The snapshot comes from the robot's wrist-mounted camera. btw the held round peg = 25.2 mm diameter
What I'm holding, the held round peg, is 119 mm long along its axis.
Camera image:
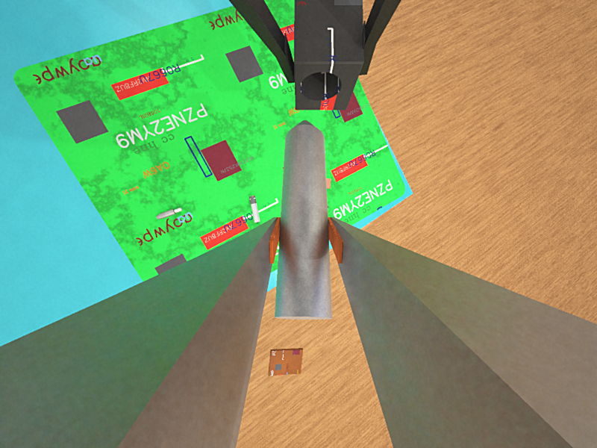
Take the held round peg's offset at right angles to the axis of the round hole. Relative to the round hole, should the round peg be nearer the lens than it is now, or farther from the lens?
Farther
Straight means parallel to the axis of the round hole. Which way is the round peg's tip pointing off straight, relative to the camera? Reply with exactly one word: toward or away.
away
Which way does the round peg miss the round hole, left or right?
left
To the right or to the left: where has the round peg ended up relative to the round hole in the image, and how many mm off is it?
To the left, 10.8 mm
